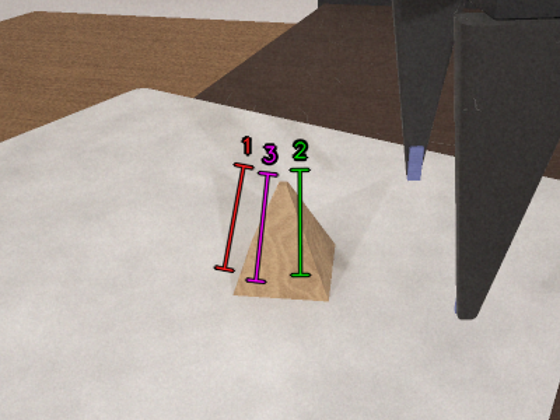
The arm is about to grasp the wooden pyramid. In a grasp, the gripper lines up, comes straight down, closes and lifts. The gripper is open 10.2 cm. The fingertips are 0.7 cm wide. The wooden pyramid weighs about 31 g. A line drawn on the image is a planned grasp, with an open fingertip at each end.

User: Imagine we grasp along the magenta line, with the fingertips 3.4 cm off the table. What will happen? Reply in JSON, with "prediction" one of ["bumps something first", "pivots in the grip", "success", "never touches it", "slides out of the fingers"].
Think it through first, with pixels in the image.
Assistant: Open fingertips: [255, 280] and [267, 173]
Way in: clear.
The fingers overlap it by 0.9 cm from their tips.
Width at the pads: 2.1 cm
Once gripped, the pads press on it about 25° from head-on.
Weight: about 31 g
Center of mass: [286, 246], 1.0 cm horizontally from the middle of where it's gripped
The pads can hold that.
Answer: {"prediction": "success"}
